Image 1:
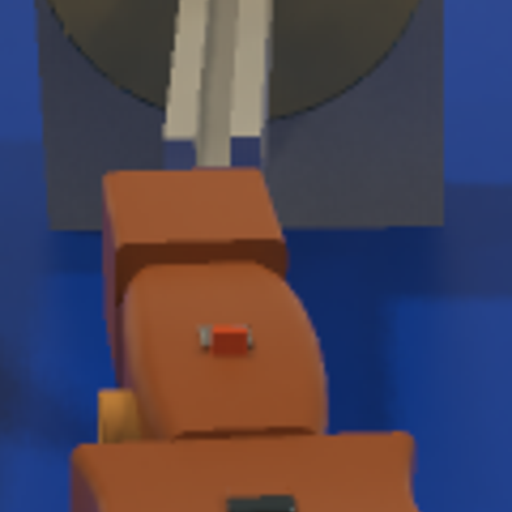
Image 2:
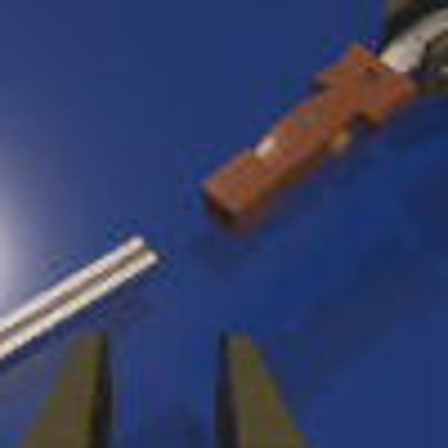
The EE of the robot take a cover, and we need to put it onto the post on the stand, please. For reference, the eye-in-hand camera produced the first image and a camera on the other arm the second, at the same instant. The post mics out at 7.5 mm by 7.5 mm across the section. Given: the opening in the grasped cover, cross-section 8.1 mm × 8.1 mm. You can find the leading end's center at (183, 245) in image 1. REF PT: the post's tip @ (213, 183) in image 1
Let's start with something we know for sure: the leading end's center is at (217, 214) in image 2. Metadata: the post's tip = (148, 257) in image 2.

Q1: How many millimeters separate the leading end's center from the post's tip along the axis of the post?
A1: 18.5 mm
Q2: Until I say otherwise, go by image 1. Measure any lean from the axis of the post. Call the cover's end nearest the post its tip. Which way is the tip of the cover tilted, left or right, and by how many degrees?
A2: Left, 6.8 degrees
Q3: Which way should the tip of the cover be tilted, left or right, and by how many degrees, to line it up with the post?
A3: Right, 6.8 degrees
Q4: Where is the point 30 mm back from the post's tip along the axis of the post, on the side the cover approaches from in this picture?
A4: (200, 351)
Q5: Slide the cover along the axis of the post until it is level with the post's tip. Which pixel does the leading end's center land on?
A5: (192, 147)
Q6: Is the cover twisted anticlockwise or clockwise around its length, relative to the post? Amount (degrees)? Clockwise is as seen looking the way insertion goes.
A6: 1.6° clockwise
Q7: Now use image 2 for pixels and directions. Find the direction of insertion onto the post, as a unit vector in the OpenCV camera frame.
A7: [-0.80, 0.53, -0.29]
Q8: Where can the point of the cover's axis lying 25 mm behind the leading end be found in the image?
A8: (292, 150)
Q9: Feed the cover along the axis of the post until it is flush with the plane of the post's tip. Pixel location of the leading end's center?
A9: (152, 254)
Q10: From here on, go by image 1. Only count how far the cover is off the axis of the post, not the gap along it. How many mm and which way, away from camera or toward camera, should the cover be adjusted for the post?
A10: 2.8 mm away from the camera.
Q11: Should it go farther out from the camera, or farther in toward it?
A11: Farther out from the camera, 2.8 mm.
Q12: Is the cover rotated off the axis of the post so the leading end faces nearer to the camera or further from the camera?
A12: further
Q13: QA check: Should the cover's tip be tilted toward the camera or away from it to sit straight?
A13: The tip should be tilted 4.2° toward the camera.
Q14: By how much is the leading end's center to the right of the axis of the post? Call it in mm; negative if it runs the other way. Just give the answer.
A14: -1.9
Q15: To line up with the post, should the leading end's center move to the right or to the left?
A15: right
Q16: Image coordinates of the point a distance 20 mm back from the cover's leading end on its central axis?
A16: (208, 350)
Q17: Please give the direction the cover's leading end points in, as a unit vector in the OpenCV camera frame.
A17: [-0.13, -0.45, 0.88]
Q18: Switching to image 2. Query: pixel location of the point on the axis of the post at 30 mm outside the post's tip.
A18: (251, 193)
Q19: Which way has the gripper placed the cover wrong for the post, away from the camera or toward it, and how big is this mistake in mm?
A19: Toward the camera, 3.3 mm.
